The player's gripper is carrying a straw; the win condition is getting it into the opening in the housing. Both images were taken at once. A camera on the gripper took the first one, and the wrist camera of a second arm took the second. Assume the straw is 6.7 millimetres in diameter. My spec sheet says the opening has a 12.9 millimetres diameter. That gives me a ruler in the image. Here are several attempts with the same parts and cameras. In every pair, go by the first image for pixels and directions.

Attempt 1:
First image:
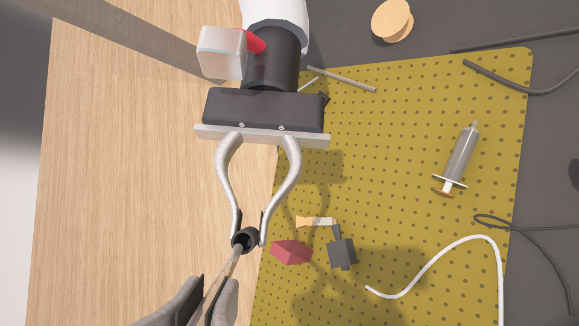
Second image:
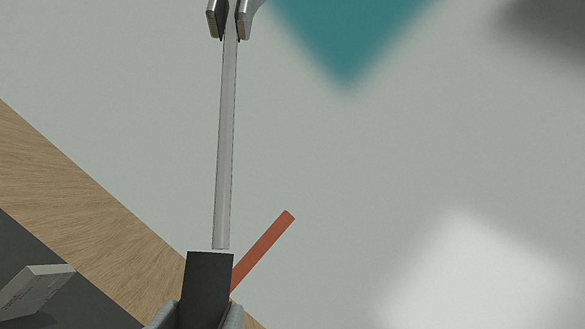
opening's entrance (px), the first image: [242, 242]
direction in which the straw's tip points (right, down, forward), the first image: [-0.06, 0.06, 1.00]

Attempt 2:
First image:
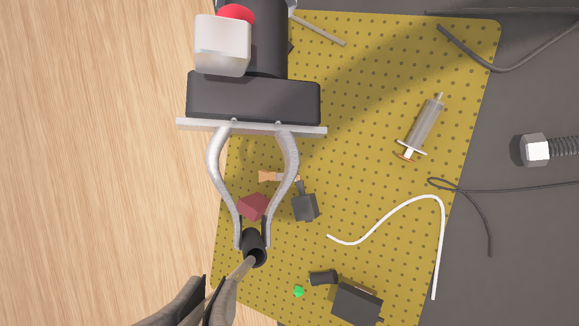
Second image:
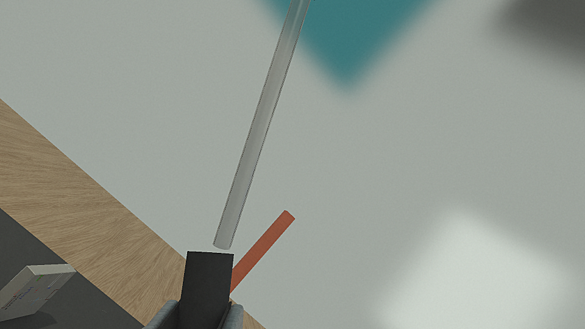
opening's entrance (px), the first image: [255, 256]
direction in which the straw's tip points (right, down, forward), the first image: [0.02, 0.14, 0.99]

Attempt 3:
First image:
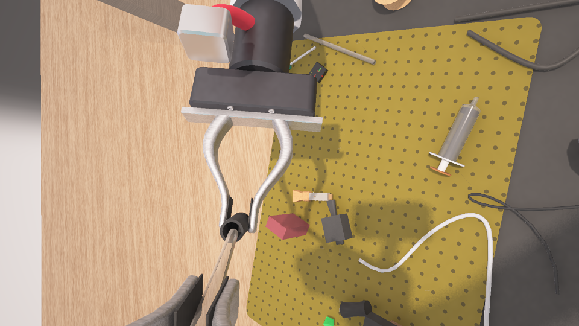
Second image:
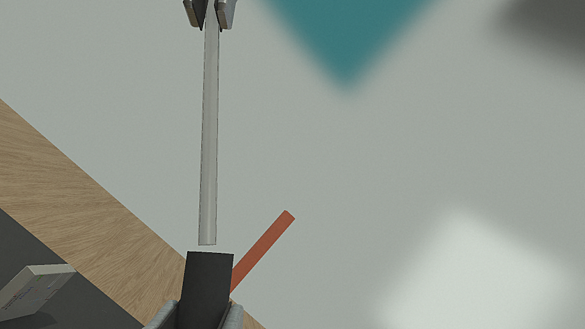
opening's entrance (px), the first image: [231, 231]
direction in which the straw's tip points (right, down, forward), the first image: [-0.09, -0.04, 1.00]
